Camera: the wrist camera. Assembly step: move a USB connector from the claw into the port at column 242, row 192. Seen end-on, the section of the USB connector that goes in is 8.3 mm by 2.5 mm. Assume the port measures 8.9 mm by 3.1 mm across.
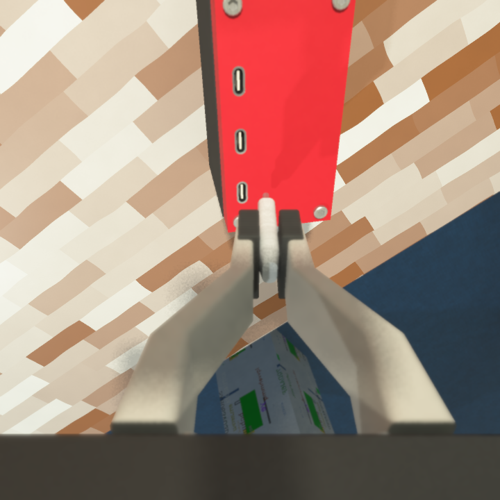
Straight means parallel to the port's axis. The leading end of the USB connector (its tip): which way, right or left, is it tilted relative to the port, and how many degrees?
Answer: Right, 9.9°
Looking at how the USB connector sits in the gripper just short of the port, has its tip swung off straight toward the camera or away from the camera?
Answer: Its tip has swung 4.6° away from the camera.
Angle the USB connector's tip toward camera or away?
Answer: toward
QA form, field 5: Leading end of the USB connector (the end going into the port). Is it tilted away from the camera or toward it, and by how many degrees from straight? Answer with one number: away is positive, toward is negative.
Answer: 4.6°
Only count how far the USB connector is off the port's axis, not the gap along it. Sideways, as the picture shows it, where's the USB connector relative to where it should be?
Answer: Too far right
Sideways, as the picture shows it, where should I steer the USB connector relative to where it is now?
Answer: Further left
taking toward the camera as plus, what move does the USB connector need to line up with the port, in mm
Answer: +3.3 mm
